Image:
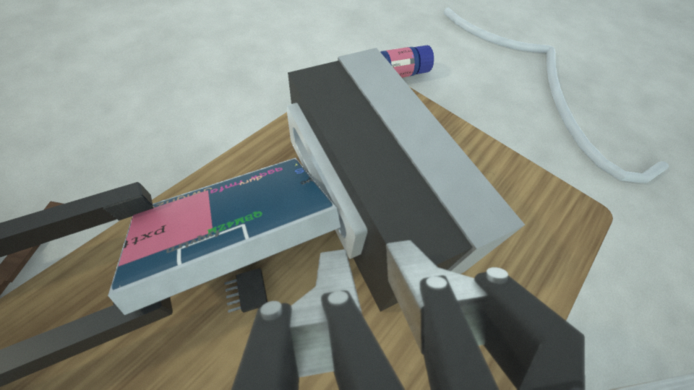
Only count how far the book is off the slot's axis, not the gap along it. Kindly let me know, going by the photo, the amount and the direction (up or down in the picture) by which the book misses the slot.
Down, 3.6 mm
